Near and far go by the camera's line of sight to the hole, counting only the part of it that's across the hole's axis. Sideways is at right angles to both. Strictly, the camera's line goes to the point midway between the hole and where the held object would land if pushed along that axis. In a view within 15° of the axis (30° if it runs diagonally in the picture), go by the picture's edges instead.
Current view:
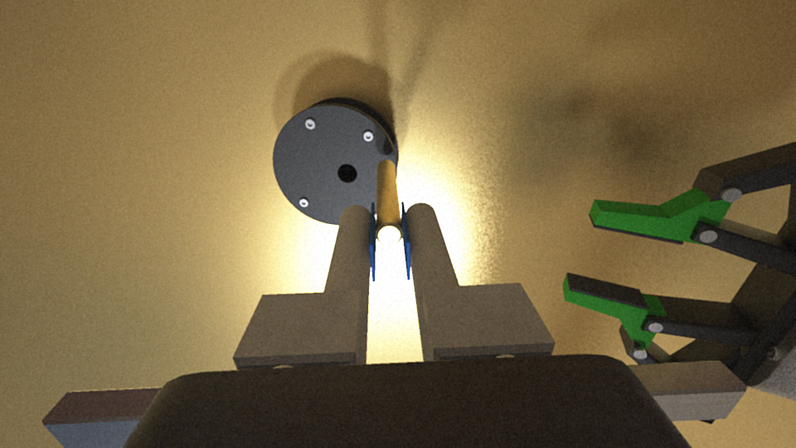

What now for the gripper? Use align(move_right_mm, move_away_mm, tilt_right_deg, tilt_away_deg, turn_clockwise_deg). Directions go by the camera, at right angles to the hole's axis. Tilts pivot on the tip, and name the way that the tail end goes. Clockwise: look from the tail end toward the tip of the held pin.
align(-19.1, 14.7, -4, 1, 0)
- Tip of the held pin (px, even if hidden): [386, 167]
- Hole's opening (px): [347, 173]
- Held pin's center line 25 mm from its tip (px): [386, 185]
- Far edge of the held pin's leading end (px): [383, 173]
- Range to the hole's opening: 19.3 cm
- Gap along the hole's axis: 10.2 mm
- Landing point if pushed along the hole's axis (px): [387, 161]
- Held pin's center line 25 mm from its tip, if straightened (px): [383, 184]
